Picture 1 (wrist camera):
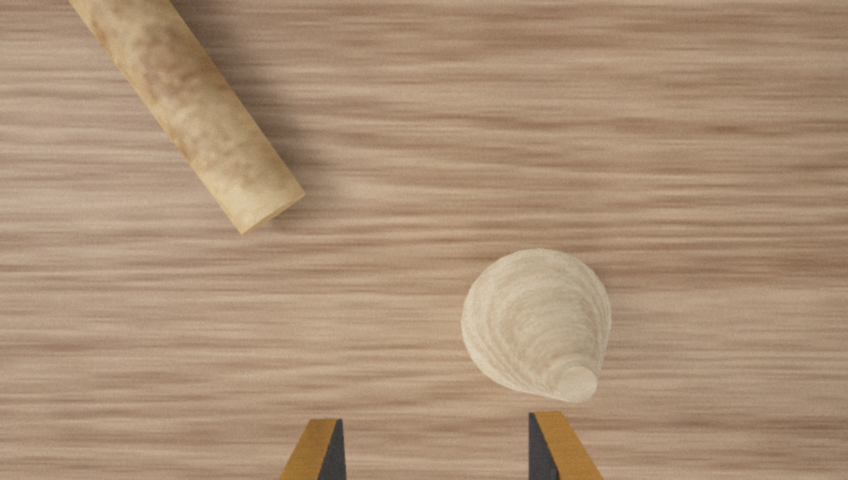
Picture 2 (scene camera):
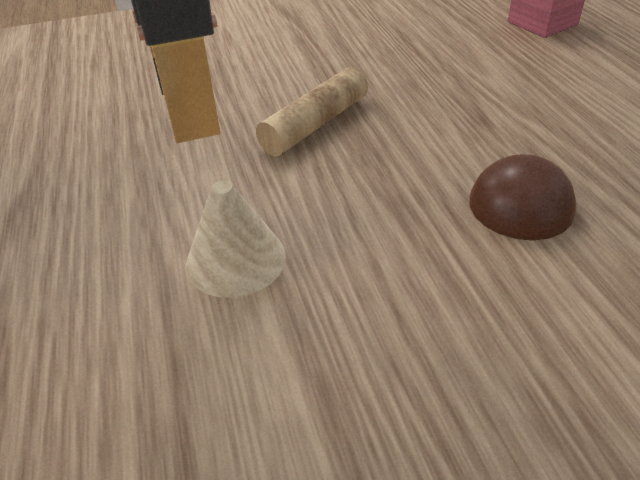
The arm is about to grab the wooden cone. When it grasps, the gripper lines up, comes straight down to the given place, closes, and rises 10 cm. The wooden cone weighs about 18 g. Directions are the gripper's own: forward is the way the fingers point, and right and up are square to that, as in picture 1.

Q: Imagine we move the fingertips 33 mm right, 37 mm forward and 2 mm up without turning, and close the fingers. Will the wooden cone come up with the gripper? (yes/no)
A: yes

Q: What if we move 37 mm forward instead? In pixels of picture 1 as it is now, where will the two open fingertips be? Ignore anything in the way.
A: (367, 377) and (499, 372)

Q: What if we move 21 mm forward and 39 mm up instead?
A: (349, 240) and (508, 235)
